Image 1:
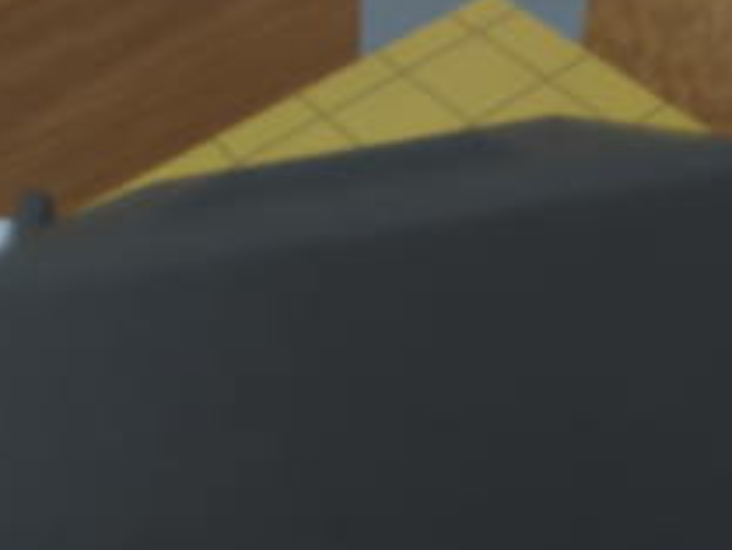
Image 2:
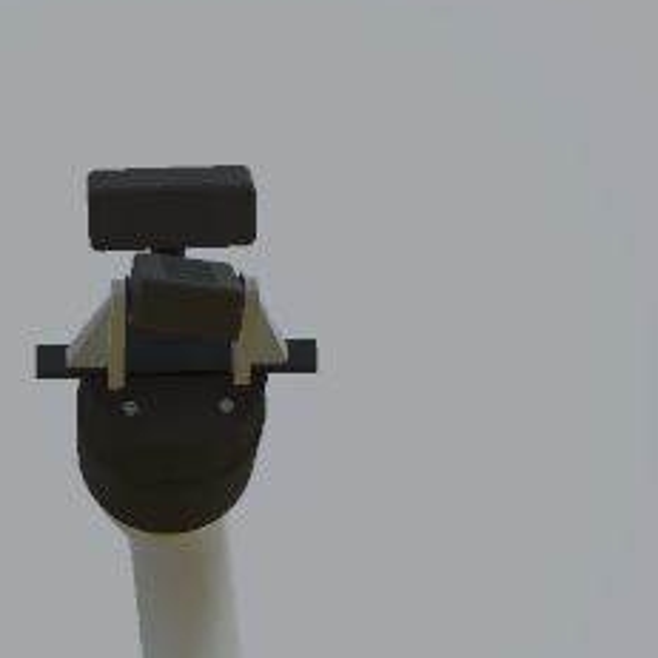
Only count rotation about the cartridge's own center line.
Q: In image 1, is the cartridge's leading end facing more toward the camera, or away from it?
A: Away
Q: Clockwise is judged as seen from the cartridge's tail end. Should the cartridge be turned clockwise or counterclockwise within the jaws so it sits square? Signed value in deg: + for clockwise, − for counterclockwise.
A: +9
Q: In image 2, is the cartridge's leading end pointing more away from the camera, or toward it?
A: Toward
